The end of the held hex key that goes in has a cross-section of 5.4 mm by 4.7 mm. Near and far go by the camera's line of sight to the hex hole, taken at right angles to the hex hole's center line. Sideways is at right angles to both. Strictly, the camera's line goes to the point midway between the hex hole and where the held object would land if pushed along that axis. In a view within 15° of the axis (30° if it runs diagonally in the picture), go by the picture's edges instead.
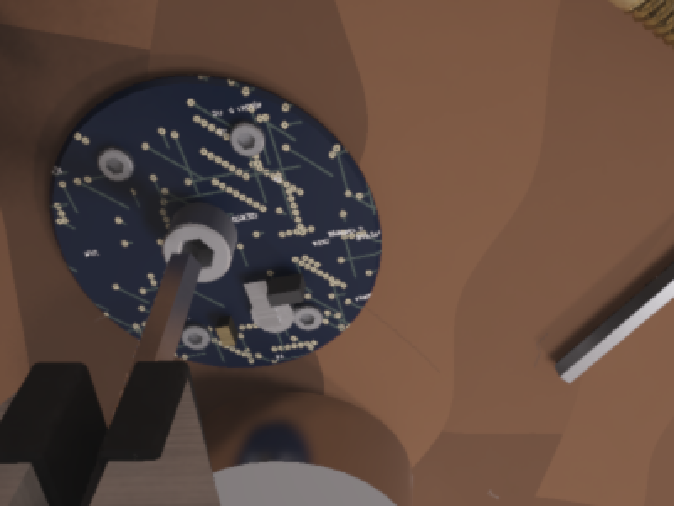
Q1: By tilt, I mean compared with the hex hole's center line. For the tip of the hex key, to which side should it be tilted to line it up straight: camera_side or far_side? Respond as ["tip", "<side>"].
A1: ["tip", "far_side"]

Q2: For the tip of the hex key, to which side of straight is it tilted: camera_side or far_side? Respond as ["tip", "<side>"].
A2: ["tip", "camera_side"]

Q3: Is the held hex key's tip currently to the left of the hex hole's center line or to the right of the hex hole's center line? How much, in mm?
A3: 1.1 mm left

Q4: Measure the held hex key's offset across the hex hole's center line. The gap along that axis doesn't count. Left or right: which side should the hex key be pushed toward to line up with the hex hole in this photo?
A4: right

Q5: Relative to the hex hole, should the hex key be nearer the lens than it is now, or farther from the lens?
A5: Farther

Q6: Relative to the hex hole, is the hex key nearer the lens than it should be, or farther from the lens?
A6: Nearer
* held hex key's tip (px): (184, 264)
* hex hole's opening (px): (196, 254)
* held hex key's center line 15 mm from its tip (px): (164, 325)
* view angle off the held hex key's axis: 37°
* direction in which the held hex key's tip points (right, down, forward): [-0.04, -0.70, 0.71]
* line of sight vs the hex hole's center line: 33°
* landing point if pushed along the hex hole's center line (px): (194, 239)
